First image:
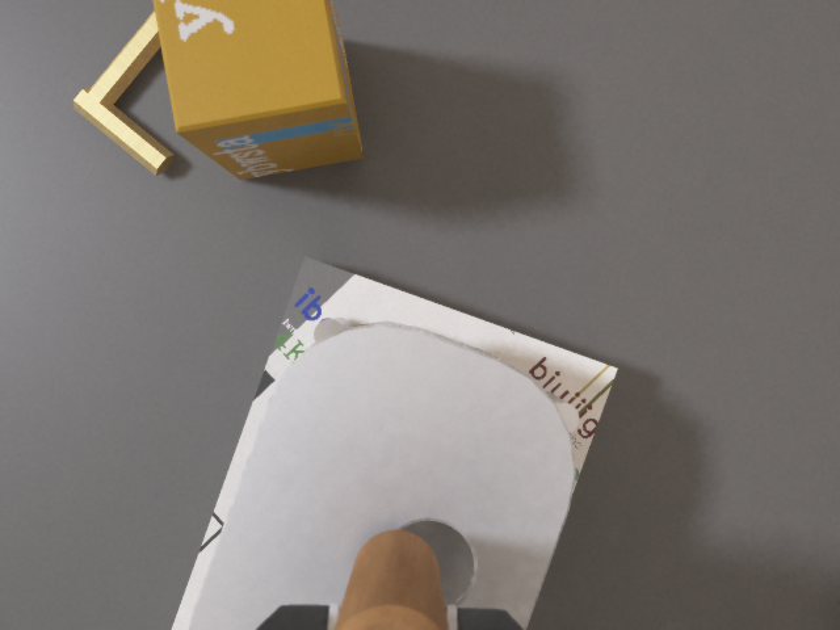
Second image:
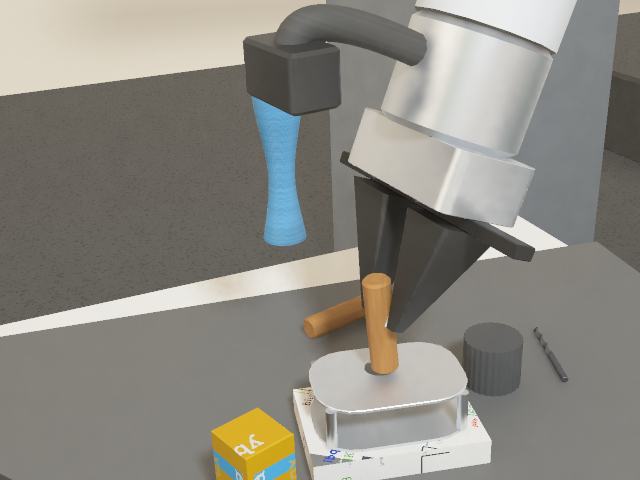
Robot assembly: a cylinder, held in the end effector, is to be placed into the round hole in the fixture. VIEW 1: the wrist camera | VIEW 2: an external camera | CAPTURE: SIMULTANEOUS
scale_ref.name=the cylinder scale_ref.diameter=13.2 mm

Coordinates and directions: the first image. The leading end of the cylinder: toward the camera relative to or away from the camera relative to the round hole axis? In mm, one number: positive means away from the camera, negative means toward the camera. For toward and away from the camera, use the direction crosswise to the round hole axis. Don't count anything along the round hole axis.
-0.1

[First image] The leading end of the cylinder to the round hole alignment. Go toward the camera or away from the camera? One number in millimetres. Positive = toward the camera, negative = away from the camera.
-0.1

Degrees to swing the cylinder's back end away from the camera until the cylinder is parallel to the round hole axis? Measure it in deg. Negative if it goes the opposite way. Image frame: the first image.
5

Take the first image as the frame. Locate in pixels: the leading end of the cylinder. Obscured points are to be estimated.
(396, 571)

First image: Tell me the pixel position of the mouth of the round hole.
(428, 567)

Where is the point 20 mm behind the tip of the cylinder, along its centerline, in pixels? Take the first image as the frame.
(394, 603)

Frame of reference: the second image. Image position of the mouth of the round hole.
(379, 366)

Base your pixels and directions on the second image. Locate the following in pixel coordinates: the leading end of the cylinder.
(385, 367)

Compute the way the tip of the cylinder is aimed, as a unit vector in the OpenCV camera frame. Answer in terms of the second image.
[0.12, 0.88, 0.46]

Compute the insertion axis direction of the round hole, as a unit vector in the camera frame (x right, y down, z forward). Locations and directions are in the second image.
[0.04, 0.91, 0.42]

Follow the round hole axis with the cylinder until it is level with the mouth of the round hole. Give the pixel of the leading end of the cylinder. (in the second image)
(385, 371)

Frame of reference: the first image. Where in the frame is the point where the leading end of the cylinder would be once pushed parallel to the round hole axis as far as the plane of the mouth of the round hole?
(396, 567)

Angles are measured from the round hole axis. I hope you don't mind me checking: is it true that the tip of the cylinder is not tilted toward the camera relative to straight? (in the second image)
Yes

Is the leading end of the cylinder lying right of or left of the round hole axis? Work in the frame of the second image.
right

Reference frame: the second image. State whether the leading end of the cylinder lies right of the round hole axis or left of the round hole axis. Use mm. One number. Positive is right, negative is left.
2.8
